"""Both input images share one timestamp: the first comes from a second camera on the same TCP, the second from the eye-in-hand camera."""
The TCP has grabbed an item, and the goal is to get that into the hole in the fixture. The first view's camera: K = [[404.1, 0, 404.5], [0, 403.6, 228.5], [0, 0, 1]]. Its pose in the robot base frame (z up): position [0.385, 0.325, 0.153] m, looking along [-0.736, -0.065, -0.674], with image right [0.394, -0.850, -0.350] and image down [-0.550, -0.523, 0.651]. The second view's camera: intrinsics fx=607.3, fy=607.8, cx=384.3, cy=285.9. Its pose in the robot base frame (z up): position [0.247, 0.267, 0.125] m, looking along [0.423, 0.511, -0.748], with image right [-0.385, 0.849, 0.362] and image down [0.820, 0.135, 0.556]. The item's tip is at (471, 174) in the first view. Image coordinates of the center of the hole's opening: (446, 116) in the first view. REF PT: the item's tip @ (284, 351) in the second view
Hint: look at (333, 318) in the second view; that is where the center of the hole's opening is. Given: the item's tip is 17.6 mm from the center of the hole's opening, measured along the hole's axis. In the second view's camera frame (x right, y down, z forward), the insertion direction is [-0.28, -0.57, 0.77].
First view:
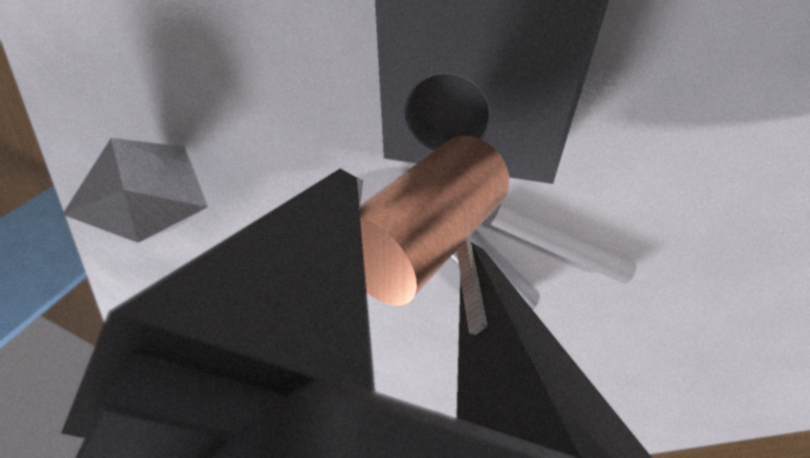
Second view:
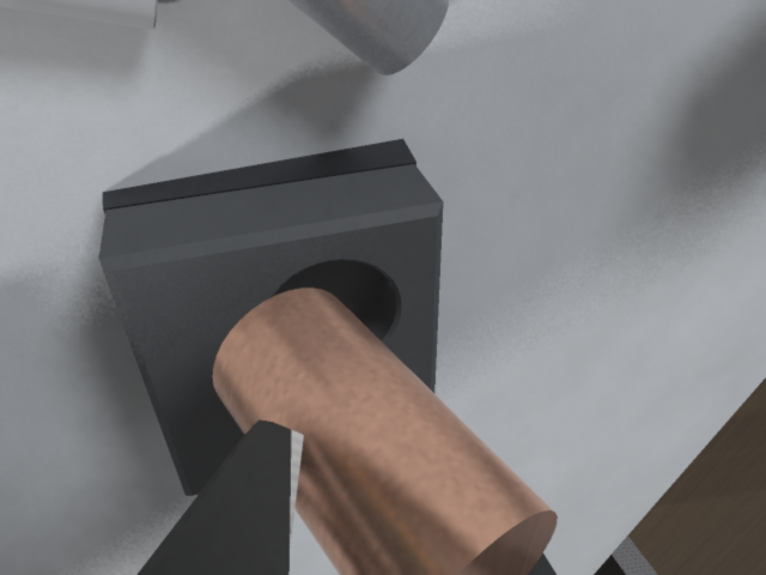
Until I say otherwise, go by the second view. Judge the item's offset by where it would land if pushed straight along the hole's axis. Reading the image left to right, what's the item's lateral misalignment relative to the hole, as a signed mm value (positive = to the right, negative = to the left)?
-10.7 mm

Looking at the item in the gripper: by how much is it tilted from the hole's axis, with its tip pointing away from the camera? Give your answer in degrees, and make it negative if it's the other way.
-6.7

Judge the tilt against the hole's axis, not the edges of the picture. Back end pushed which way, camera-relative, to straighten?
Toward the camera.

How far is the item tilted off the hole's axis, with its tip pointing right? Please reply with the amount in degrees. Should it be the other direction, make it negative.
-19.5

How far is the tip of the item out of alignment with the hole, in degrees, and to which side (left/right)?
19.5 degrees, left

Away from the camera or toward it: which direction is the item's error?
Toward the camera.

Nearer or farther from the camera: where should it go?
farther
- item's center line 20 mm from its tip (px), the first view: (437, 204)
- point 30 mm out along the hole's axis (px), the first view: (426, 165)
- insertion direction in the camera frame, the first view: [0.27, -0.67, 0.69]
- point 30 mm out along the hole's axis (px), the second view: (372, 426)
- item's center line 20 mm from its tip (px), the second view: (348, 429)
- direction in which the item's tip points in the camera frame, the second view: [-0.60, -0.53, 0.61]
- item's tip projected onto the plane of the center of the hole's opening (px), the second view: (270, 292)
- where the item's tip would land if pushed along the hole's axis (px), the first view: (478, 145)

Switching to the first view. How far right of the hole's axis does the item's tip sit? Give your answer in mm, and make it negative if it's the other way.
+13.8

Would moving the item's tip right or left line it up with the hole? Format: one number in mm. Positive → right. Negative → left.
-13.8
